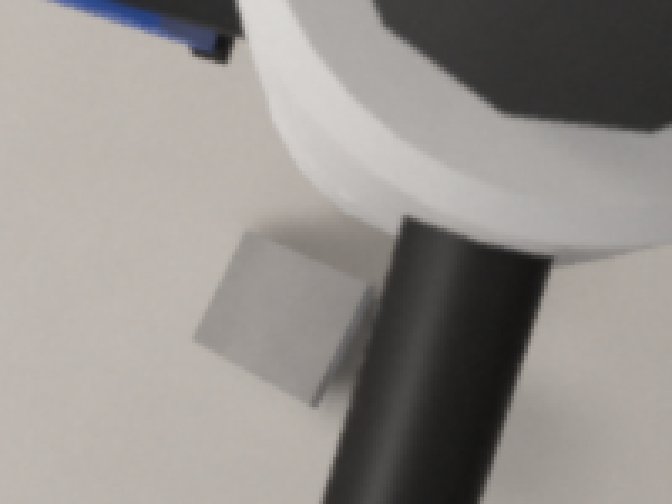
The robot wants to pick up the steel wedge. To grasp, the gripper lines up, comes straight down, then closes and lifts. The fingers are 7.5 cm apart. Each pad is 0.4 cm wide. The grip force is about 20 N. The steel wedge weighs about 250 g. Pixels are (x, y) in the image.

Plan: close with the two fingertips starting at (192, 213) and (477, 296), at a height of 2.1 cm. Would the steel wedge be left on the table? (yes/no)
yes
